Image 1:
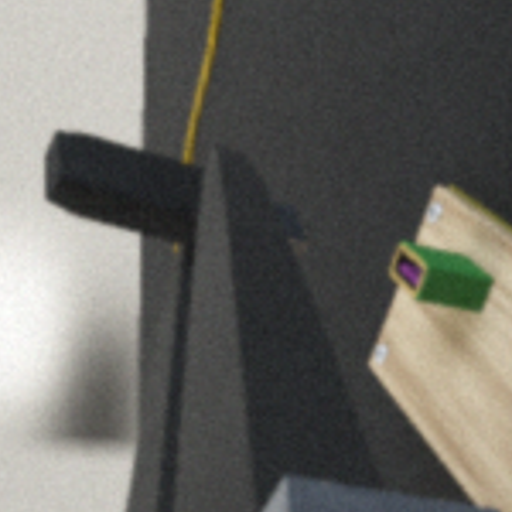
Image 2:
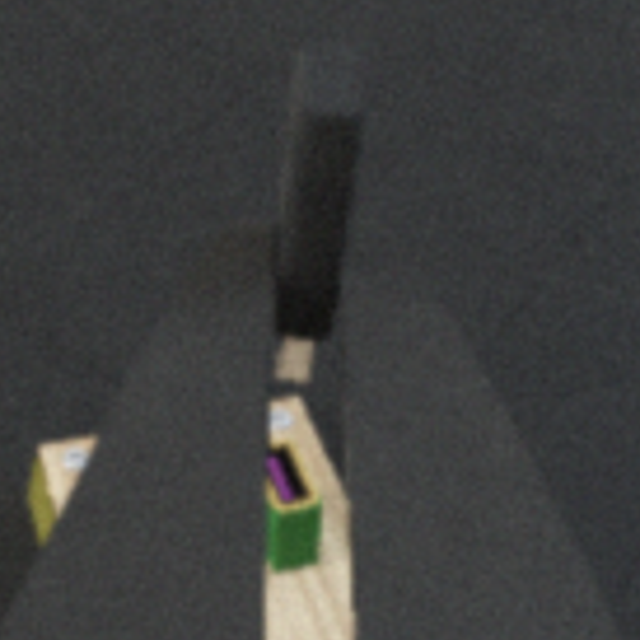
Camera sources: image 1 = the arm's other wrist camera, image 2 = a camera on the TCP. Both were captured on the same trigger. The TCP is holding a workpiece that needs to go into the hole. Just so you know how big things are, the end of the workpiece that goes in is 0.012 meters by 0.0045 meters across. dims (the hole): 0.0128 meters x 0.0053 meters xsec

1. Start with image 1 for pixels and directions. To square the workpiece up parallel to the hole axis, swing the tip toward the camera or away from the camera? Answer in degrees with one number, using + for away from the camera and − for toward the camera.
-6
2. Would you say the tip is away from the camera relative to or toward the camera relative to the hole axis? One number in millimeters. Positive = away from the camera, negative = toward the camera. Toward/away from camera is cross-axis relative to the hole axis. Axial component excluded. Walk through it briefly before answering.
Image 1: tip at [297, 233], hole at [407, 269]
Image 2: tip at [293, 351], hole at [284, 474]
Let g be the gap along the axis, d the offset away from image 1's camera, and s the offset downward in image 1
s ≈ -2.4 mm
In image 1 it looks 23.4 mm out along the axis: 0.89 g + 0.46 d = 23.4
In image 2 it looks 1.0 mm across the axis (right is positive): -0.57 d - 0.82 s = 1.0
Solving: g = 25.4 mm, d = 1.7 mm
=> 1.7
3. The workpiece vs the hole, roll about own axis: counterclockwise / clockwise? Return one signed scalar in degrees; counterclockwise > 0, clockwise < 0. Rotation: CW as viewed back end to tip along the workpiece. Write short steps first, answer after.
Across its tip, its midline runs from [292, 241] to [302, 225]
Matched to the hole, that would run from [293, 243] to [301, 223]
So it's rolled about 18° clockwise
=> -18
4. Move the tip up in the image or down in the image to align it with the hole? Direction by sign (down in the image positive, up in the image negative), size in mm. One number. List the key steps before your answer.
Tip at [297, 233], hole at [407, 269]
Gap along the axis ≈ 25.4 mm
Pushed straight in, it lands at [406, 257]
Its miss has a component of 11.5 px up in the image
Scale that way ≈ 4.74 px/mm
Offset = 11.5 / 4.74 = 2.4 mm
=> 2.4
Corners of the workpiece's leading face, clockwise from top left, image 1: [295, 207], [309, 243], [298, 260], [286, 223]
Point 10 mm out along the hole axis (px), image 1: [365, 261]
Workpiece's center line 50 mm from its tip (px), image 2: [329, 91]
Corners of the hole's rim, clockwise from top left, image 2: [257, 450], [288, 443], [312, 499], [280, 506]
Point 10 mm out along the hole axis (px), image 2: [285, 433]
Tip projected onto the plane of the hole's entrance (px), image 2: [290, 461]
